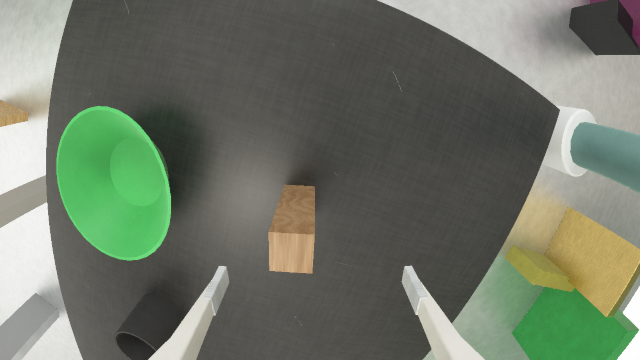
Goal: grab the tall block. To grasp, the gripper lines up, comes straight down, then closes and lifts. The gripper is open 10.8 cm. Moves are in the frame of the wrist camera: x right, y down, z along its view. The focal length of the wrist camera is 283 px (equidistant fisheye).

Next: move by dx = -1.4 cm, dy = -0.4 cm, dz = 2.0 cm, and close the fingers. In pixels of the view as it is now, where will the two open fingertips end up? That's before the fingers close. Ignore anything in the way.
(217, 258) and (374, 259)

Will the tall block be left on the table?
Yes.
